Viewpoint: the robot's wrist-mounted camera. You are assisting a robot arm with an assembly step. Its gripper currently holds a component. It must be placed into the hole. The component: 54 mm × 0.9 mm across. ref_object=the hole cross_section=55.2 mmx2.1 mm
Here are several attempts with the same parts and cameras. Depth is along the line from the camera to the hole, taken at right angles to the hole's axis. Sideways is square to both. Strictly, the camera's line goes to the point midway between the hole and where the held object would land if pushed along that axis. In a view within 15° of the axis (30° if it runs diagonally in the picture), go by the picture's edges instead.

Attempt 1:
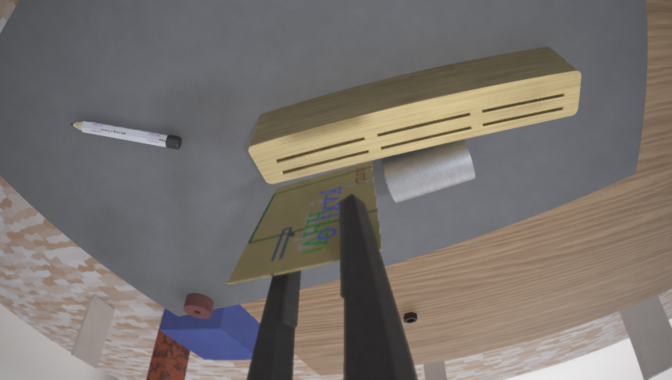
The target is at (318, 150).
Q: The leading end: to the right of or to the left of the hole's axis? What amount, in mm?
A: right, 2.9 mm

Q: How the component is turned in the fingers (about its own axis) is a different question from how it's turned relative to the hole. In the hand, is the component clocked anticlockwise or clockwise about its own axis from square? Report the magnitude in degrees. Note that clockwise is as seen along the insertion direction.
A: clockwise, 23°

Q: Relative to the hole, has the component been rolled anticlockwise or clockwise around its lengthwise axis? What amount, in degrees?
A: anticlockwise, 1°

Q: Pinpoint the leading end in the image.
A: (322, 175)

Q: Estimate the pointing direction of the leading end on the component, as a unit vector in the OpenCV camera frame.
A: [0.05, -0.39, 0.92]

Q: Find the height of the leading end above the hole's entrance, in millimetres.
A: 21.6 mm

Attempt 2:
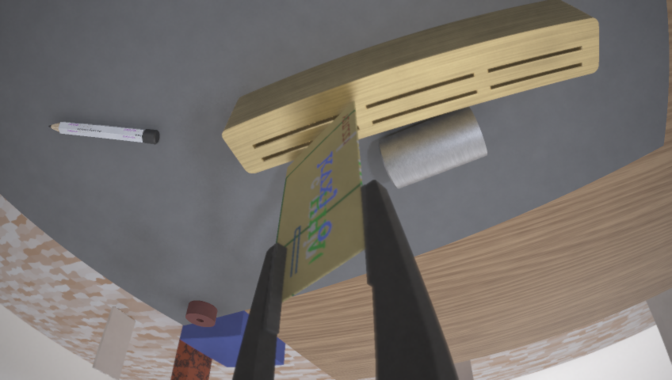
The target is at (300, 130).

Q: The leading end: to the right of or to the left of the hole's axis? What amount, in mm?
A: right, 9.5 mm

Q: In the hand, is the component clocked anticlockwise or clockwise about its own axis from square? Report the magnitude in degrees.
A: anticlockwise, 6°

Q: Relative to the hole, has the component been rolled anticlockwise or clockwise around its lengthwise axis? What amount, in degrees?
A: anticlockwise, 28°

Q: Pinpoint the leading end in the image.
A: (318, 136)

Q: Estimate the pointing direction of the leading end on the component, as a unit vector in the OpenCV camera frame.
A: [0.00, -0.68, 0.73]

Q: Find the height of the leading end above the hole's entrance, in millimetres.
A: 1.3 mm

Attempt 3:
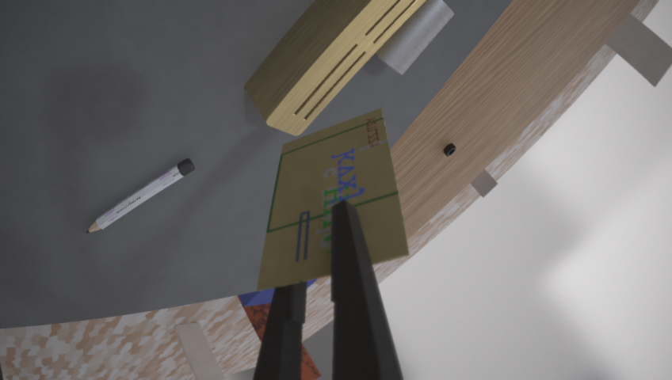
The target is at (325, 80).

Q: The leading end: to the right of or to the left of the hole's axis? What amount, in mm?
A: left, 14.4 mm

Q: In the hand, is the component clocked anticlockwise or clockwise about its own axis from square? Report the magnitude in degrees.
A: clockwise, 20°

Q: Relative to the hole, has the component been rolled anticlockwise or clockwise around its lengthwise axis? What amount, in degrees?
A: clockwise, 20°

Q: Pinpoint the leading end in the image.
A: (330, 126)

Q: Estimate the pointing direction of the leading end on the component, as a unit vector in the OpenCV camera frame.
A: [0.00, -0.68, 0.73]

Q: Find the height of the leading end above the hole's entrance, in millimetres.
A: 35.4 mm

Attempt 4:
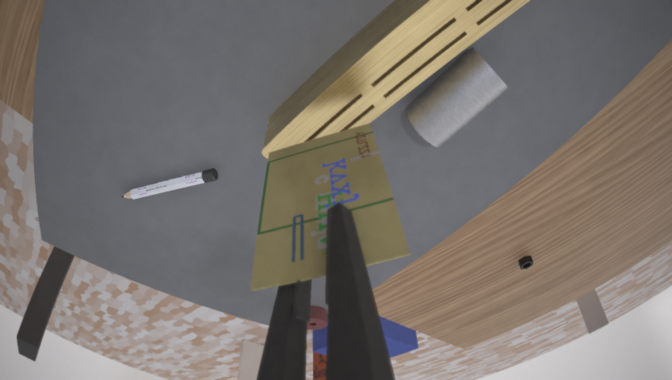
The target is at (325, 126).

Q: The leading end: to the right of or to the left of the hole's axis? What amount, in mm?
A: left, 3.4 mm

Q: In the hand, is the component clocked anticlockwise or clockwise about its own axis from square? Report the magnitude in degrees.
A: clockwise, 27°

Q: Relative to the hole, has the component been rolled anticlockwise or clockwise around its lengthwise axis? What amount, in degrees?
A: clockwise, 29°

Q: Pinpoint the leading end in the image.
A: (318, 138)

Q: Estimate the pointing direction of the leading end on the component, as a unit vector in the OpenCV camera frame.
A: [-0.07, -0.62, 0.78]

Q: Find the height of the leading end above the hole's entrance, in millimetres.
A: 17.1 mm

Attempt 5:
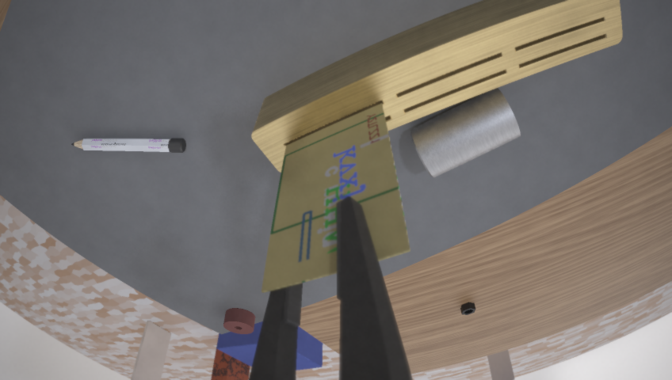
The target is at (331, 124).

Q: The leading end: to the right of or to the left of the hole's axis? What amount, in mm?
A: right, 0.2 mm

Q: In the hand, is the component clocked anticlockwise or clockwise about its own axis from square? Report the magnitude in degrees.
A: clockwise, 15°

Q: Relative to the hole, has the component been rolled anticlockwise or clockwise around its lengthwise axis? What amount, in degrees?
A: 0°

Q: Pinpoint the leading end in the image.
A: (332, 125)

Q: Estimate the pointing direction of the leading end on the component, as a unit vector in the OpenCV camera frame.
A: [0.00, -0.69, 0.73]

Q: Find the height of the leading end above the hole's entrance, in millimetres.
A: 0.3 mm

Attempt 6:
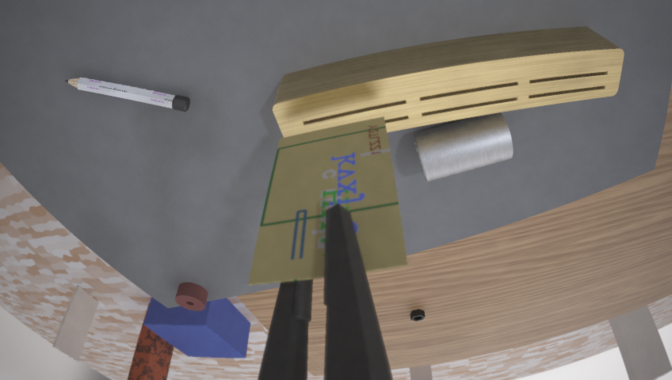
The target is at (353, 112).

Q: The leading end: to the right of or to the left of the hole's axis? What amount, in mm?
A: left, 11.9 mm

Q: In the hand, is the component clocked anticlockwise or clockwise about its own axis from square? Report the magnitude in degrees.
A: clockwise, 29°

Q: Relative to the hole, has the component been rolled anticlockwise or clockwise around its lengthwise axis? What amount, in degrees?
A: 0°

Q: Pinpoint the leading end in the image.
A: (330, 127)

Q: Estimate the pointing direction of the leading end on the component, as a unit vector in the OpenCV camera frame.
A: [0.02, -0.69, 0.73]

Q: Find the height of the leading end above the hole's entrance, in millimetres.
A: 10.4 mm
